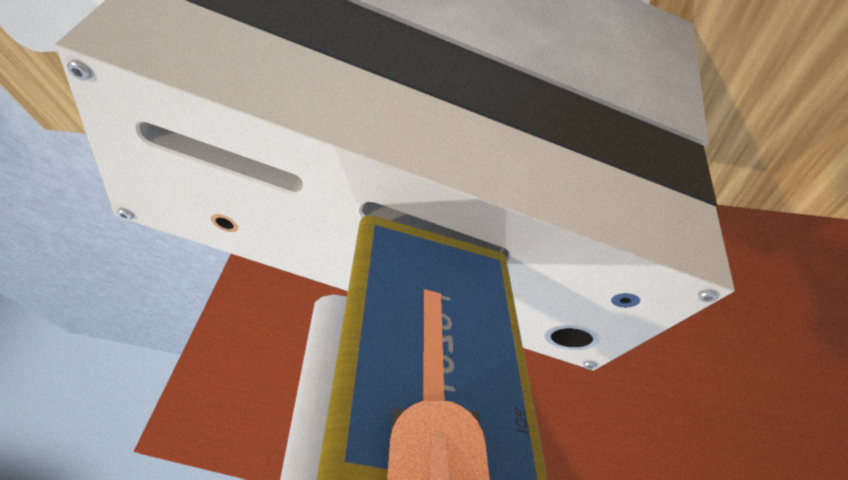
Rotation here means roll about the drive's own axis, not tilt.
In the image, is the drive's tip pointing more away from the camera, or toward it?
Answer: away
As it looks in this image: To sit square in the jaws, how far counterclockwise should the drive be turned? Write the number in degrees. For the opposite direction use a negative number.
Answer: 18
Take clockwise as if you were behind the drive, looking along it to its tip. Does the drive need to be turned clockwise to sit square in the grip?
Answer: no
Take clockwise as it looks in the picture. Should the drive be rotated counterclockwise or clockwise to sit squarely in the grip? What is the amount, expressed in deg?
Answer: counterclockwise, 18°
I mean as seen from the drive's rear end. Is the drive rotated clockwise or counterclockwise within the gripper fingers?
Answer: clockwise
